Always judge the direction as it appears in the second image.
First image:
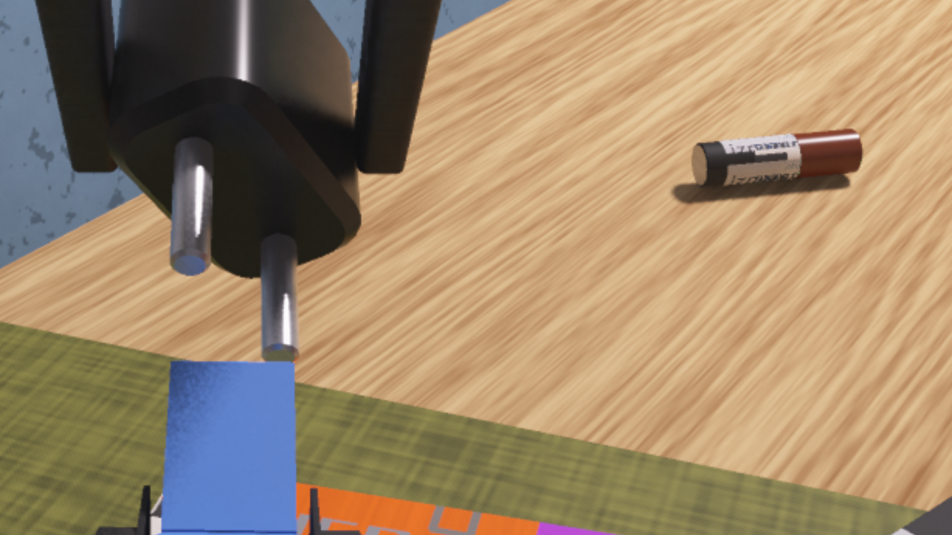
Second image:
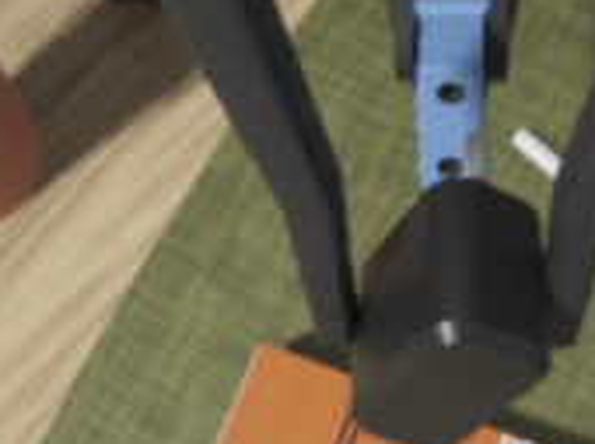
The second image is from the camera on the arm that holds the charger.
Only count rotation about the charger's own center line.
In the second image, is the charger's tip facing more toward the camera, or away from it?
Away
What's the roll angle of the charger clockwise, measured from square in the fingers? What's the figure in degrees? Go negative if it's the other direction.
31
